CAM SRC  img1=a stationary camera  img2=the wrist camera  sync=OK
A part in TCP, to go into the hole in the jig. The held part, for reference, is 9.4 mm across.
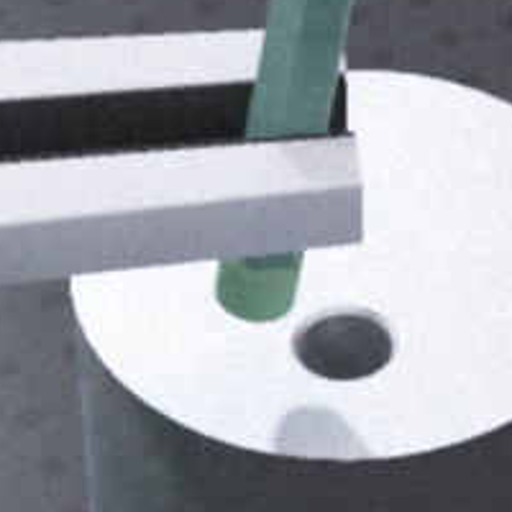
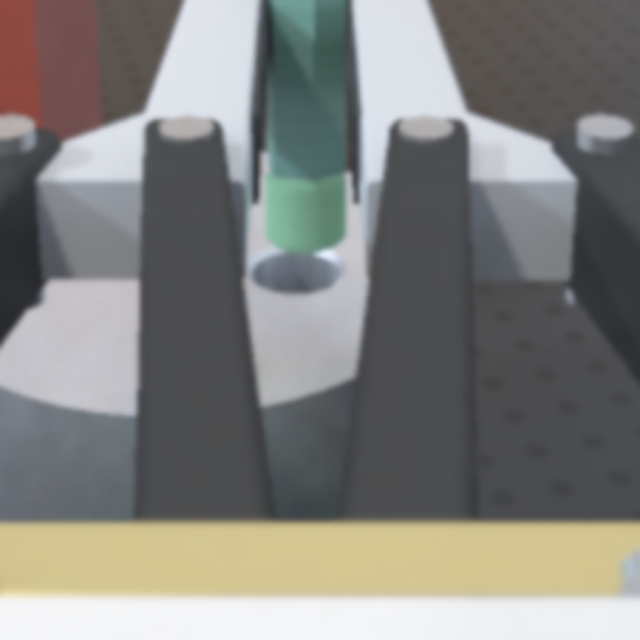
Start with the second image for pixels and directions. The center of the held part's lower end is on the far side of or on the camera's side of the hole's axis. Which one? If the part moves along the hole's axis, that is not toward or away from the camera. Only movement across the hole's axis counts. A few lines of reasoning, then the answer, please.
The second image: lower end at (305, 243), hole at (295, 268)
The first image: lower end at (253, 300), hole at (344, 342)
Let g be the gap along the axis, d the offset away from the second image's camera, and s the offset to the right in the second image
s ≈ 1.1 mm
In the second image it looks 2.8 mm out along the axis: 0.87 g + 0.5 d = 2.8
In the first image it looks -10.2 mm across the axis (right is positive): 1.0 d + 0.08 s = -10.2
Solving: g = 9.1 mm, d = -10.3 mm
=> camera's side
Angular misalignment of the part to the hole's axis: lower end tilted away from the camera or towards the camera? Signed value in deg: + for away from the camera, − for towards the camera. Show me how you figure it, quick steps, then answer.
If it were straight, the part would be seen about 61° from end-on
It's seen about 71° from end-on
Its rear end leans 71 - 61 = 10° away from the camera, so its lower end points towards the camera
=> -10
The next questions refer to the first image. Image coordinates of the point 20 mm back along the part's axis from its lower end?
(278, 171)
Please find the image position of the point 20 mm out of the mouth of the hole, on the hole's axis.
(341, 216)
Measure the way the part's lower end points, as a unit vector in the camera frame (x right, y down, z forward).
[-0.12, 0.70, 0.71]
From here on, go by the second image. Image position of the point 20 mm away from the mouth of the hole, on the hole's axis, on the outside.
(295, 120)
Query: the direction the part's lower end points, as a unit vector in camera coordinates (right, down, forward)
[0.00, 0.98, 0.20]
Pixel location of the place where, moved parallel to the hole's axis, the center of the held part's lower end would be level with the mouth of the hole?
(305, 313)
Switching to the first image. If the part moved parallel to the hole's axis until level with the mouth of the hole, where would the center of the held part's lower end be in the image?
(256, 357)
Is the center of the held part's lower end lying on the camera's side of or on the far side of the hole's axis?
camera's side
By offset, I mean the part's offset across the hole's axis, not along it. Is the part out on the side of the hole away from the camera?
No
